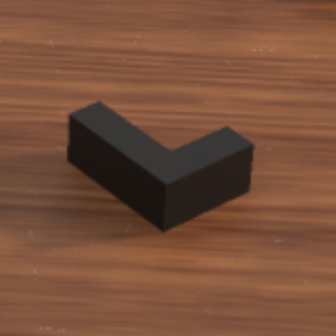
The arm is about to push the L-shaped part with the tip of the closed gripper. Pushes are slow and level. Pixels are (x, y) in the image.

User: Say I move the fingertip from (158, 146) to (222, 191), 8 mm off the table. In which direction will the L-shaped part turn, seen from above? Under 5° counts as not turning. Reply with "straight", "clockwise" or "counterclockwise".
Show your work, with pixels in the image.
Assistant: In the image, it goes mostly right.
The center of mass is at (157, 167). Projected to the push's height, it's at (156, 178).
The push's line passes above the center of mass.
Pushing right, above the center of mass, turns it clockwise.
Answer: clockwise
